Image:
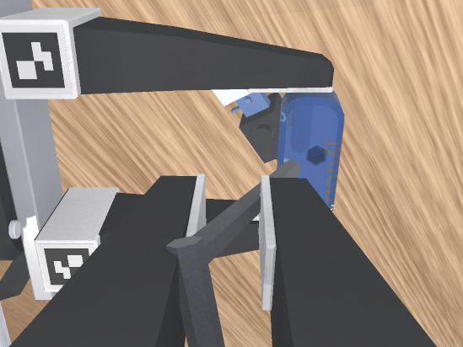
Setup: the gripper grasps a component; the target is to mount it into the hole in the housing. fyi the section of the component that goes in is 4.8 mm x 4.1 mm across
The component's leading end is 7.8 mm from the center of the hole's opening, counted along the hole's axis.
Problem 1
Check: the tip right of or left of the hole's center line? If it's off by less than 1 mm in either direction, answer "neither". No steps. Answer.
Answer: left
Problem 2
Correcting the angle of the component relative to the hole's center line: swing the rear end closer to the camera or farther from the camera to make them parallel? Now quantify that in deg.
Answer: 12° farther
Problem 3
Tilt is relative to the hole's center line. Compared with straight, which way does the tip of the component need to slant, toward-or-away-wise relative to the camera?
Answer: Toward the camera
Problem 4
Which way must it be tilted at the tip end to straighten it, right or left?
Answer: left
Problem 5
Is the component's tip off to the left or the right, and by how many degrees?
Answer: The right, 11°
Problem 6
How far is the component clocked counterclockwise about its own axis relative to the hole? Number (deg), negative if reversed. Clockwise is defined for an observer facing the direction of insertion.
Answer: 14
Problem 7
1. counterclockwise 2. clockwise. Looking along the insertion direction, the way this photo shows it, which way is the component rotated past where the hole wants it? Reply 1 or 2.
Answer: 1
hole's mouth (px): [316, 155]
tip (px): [291, 168]
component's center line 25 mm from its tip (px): [264, 192]
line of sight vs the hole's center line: 21°
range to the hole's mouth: 12.5 cm
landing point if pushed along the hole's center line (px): [291, 157]
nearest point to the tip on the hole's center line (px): [318, 166]
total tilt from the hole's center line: 16°
